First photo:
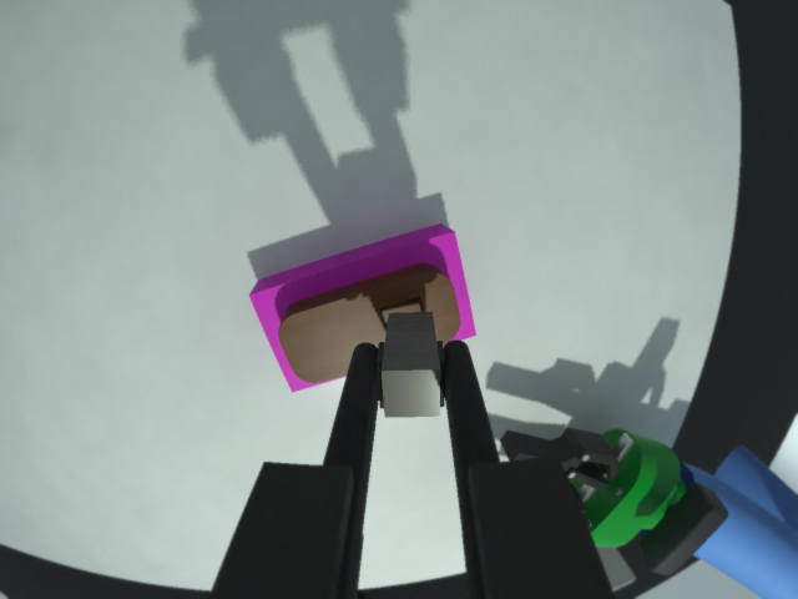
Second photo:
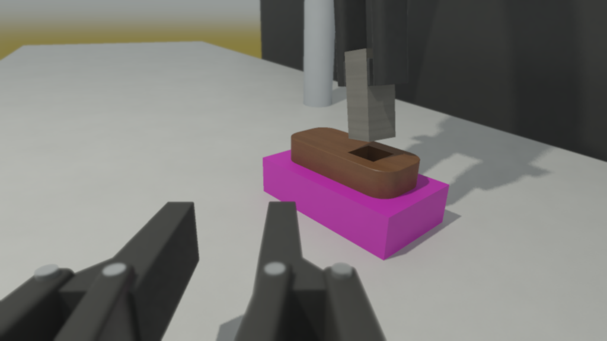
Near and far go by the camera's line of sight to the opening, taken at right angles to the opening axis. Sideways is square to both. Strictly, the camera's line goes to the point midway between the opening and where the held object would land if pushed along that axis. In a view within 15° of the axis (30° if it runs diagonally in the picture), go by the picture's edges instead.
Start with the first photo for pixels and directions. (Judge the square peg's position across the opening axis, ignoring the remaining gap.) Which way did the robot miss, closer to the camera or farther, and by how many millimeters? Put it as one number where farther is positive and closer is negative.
+1.5 mm
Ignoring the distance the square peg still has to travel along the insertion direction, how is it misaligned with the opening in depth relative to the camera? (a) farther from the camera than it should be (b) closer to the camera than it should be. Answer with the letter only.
a
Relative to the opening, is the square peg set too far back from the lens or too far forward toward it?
Too far back from the lens, 1.5 mm.
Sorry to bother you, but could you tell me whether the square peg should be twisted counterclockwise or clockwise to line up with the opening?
Counterclockwise
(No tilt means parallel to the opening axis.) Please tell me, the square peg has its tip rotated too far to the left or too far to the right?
Too far to the right.
